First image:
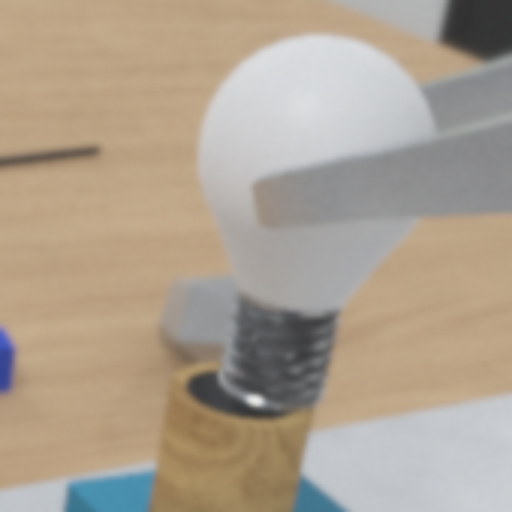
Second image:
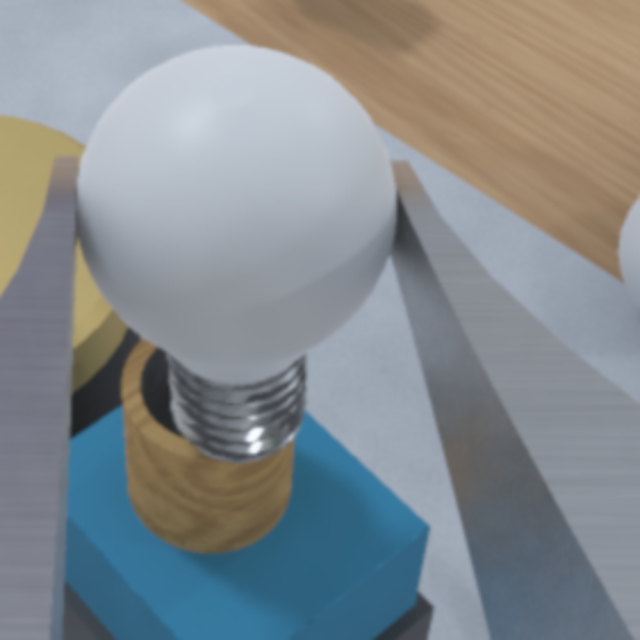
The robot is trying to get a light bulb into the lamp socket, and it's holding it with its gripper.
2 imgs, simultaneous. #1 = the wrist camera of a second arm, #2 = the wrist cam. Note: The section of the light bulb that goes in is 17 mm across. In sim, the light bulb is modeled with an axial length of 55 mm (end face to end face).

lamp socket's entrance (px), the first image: x=242, y=394
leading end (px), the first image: x=270, y=388
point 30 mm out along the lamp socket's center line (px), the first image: x=278, y=209
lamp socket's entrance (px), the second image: x=209, y=383
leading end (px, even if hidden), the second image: x=238, y=408
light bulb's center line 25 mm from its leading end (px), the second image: x=236, y=280
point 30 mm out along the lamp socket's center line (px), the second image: x=210, y=226
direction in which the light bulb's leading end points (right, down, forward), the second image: [0.07, 0.70, 0.71]
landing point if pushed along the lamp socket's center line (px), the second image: x=238, y=409
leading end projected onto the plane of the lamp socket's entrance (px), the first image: x=270, y=390
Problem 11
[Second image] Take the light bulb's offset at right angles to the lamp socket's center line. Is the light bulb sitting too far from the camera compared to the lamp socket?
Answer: No
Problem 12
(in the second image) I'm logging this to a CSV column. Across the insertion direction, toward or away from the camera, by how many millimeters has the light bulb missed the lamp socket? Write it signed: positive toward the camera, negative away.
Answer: 3.8
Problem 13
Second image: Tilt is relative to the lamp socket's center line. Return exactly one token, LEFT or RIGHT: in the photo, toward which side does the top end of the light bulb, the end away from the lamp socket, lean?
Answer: LEFT
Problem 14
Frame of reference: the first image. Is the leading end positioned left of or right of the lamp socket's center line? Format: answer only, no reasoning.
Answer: right
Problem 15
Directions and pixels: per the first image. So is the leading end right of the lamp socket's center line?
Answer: yes
